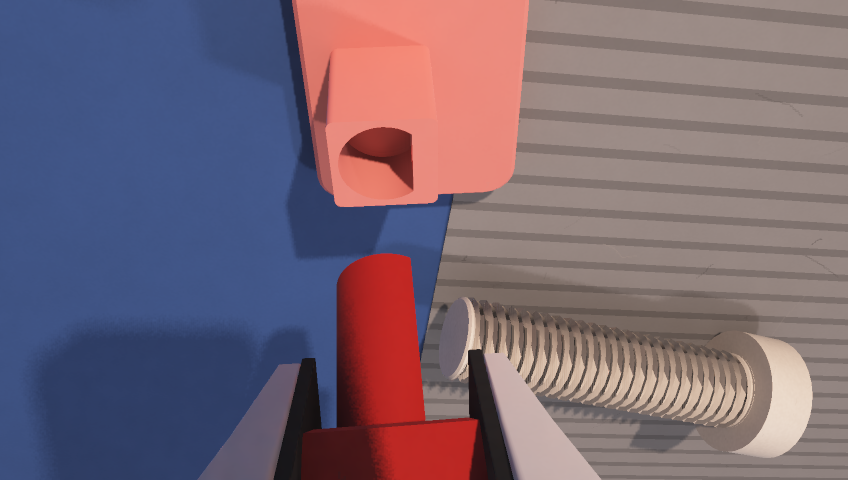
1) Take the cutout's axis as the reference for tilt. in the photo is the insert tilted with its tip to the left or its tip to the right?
left
